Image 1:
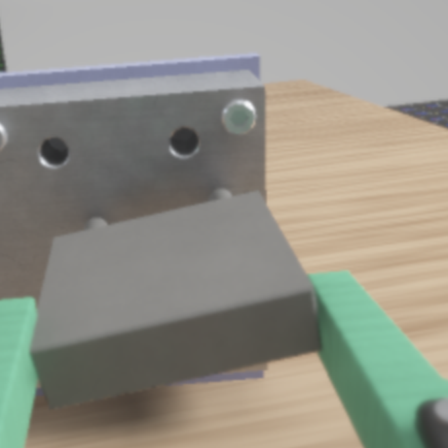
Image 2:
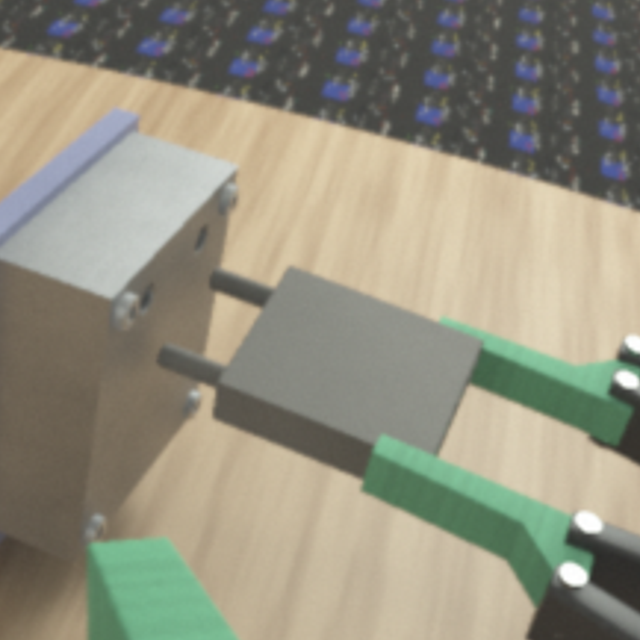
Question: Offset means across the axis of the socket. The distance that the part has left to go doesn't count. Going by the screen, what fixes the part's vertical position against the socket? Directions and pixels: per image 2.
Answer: Bring it higher

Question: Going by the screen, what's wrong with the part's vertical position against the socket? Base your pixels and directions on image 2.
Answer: It's low

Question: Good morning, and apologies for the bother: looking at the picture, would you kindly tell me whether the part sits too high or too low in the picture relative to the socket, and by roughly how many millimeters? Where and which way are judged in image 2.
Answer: Too low, by 7.9 mm

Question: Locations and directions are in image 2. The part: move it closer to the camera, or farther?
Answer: Closer
